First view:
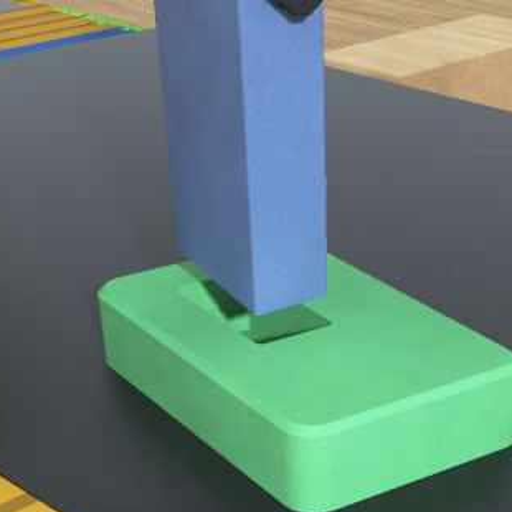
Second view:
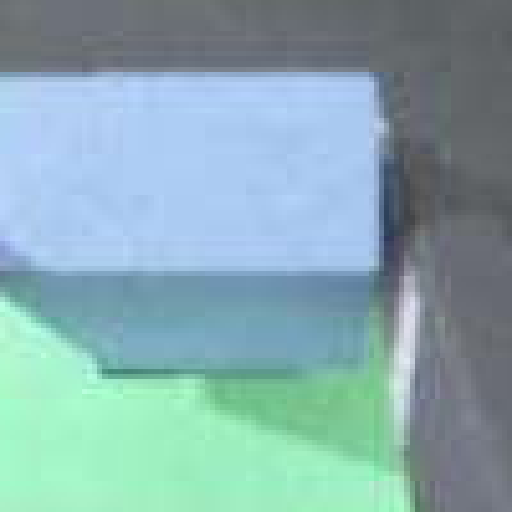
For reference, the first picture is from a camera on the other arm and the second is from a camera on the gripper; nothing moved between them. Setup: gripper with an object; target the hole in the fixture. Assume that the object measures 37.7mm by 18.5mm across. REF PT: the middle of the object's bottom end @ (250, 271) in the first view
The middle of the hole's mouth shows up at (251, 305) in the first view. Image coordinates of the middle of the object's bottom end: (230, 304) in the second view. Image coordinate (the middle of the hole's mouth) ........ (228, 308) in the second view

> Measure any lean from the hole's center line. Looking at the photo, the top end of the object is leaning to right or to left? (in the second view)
left
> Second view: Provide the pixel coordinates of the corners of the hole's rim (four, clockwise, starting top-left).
(94, 242), (359, 238), (364, 373), (96, 379)
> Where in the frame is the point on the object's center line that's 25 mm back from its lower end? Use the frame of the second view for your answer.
(218, 278)
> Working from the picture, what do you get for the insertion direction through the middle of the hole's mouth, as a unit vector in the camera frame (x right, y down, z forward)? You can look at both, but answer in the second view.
[-0.02, 0.17, 0.99]
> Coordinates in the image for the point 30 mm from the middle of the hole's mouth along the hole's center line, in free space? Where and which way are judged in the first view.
(244, 175)
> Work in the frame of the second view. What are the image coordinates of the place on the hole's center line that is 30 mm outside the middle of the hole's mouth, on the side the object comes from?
(235, 289)
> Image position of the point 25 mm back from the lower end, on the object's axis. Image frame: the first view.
(244, 164)
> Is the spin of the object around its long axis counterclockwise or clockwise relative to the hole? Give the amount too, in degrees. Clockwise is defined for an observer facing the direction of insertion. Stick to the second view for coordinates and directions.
2° clockwise
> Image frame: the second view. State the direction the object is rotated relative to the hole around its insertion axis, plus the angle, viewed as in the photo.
clockwise, 2°
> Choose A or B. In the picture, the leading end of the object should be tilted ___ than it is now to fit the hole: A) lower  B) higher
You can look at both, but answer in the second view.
B
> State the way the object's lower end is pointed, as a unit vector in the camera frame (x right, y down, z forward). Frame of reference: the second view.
[0.08, 0.22, 0.97]
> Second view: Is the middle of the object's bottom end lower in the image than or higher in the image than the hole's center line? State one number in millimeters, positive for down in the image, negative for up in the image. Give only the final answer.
0.2
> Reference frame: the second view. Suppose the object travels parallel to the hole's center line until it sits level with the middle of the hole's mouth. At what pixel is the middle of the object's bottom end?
(229, 309)
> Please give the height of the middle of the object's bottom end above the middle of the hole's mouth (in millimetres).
8.2
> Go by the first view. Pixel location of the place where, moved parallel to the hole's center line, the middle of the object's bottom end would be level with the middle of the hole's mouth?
(252, 305)
